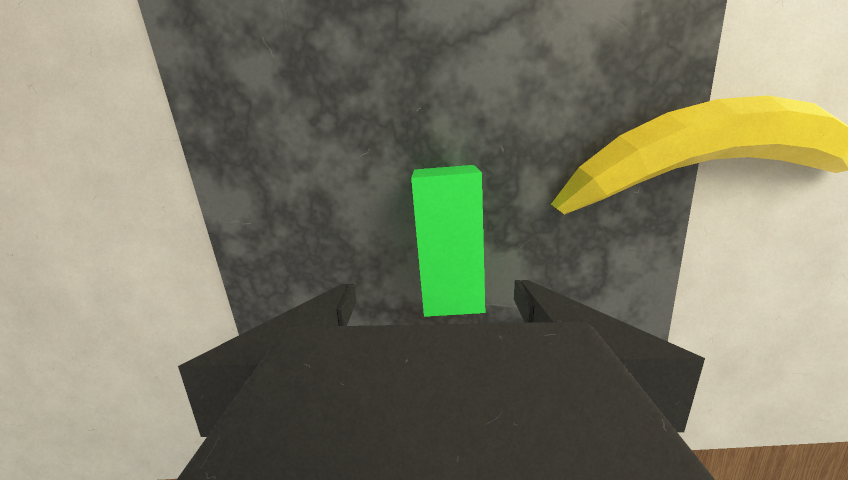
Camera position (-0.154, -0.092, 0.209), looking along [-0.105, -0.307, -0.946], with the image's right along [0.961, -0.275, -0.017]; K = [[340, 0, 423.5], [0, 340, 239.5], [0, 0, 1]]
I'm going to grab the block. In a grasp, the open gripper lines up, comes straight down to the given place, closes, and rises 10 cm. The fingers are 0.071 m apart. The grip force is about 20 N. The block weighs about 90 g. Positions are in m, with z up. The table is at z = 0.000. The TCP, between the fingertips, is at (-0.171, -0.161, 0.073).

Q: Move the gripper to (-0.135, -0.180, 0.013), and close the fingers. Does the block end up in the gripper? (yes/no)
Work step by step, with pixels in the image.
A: Open fingertips: (439, 260) and (554, 257)
Their height above the table: 0.013 m
Way in: a finger hits the block at (437, 267).
Answer: no

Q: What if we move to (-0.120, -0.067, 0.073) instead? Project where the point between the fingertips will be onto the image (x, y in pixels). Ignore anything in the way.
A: (505, 21)

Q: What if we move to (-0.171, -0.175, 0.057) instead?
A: (441, 299)
